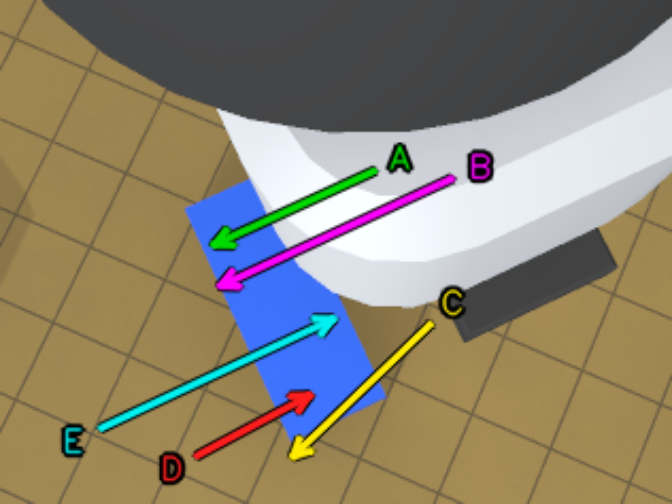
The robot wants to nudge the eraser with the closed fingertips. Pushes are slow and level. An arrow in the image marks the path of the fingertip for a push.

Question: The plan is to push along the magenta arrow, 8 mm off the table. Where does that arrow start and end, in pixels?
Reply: From [451, 178] to [220, 286]

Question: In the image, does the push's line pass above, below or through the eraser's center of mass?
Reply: Above it

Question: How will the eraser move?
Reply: It slides, and turns counterclockwise by about 40° (seen from above).
